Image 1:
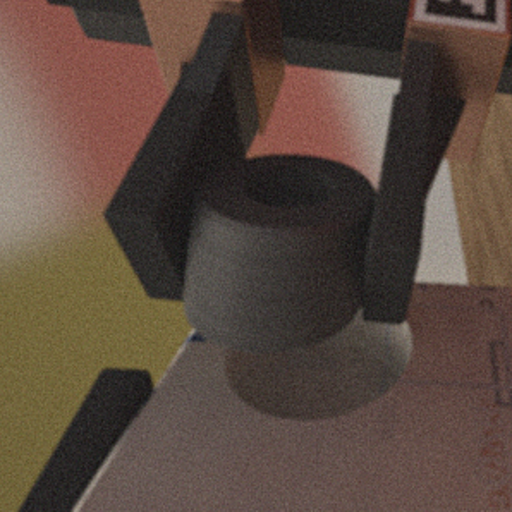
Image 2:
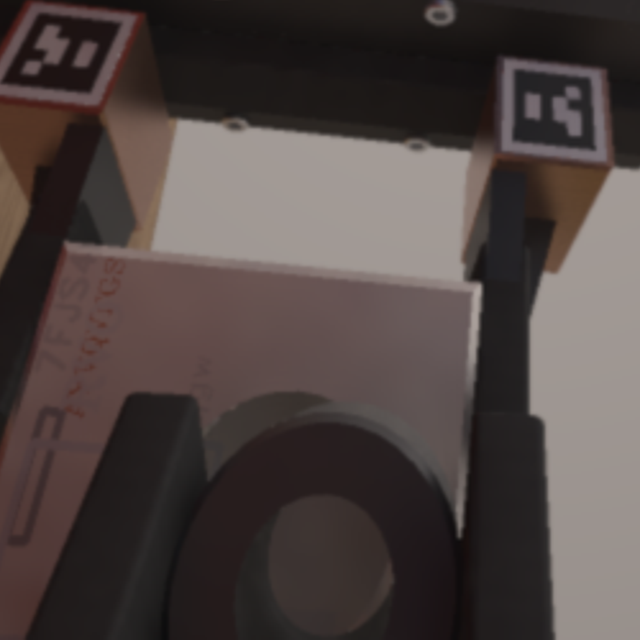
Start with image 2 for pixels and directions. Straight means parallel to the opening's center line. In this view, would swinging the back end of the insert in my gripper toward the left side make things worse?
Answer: Yes
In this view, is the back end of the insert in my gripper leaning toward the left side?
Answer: Yes
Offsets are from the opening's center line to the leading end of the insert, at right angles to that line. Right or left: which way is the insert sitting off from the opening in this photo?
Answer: right
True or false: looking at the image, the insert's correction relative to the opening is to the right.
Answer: False
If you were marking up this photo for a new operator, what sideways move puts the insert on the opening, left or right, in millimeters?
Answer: Left, 7 mm
